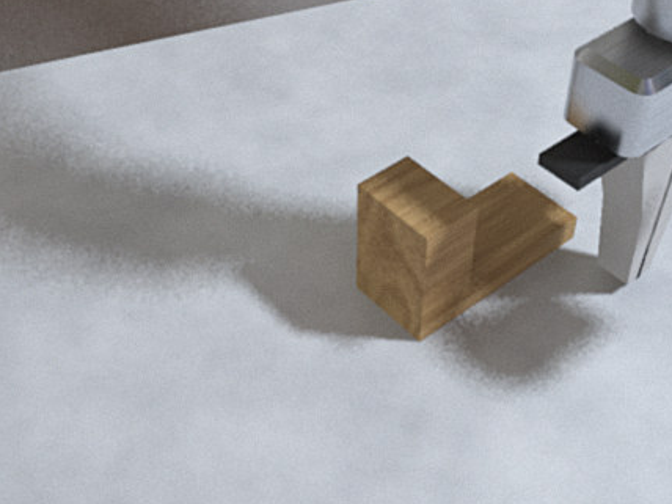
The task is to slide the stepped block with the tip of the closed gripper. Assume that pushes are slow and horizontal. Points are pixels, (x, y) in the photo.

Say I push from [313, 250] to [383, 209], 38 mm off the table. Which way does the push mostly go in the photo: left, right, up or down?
right

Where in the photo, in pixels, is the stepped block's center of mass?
[441, 245]

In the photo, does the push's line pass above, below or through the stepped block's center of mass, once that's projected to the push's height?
Above it

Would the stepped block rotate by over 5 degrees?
Yes
